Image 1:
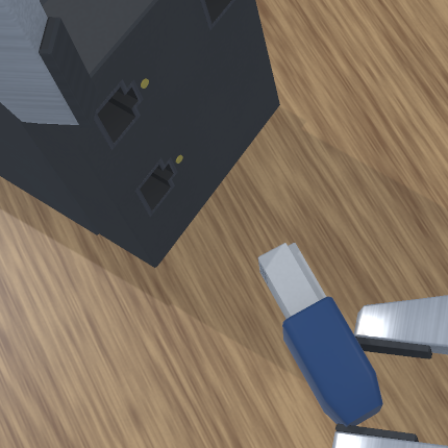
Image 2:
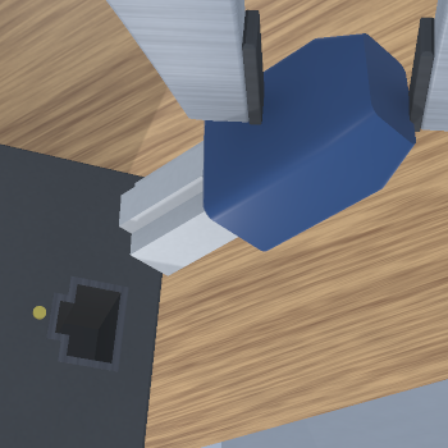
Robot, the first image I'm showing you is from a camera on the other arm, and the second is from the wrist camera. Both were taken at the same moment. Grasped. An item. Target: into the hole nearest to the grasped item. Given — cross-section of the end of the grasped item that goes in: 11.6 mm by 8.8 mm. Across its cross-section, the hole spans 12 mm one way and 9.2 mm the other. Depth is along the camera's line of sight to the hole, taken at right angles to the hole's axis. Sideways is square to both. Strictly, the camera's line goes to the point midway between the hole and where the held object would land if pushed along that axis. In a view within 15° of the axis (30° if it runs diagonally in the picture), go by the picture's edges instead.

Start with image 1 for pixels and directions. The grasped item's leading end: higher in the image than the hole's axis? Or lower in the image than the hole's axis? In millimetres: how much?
0.0 mm
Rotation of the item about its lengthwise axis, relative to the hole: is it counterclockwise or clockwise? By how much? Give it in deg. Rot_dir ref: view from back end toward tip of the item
Clockwise, 1°
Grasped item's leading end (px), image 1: (272, 257)
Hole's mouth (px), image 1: (155, 188)
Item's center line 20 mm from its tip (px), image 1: (317, 337)
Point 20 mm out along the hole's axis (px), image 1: (229, 231)
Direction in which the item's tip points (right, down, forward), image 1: [-0.51, -0.82, 0.26]
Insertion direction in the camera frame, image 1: [-0.86, -0.47, 0.23]
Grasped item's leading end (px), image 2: (150, 229)
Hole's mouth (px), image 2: (94, 323)
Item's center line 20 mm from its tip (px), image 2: (263, 162)
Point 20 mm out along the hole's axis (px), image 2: (127, 267)
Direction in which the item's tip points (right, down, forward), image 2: [-0.76, 0.45, 0.47]
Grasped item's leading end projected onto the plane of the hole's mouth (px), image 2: (94, 323)
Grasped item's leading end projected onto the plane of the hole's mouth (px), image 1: (155, 188)
